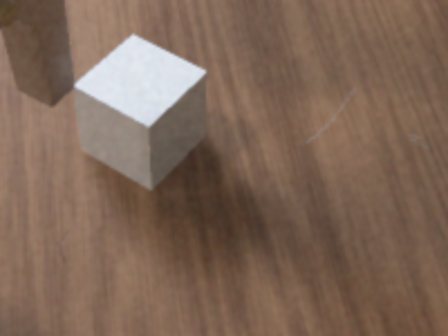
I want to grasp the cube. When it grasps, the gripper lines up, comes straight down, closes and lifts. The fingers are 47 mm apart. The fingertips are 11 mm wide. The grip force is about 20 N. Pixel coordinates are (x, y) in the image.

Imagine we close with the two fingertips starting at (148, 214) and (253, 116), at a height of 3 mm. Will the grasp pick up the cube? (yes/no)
no
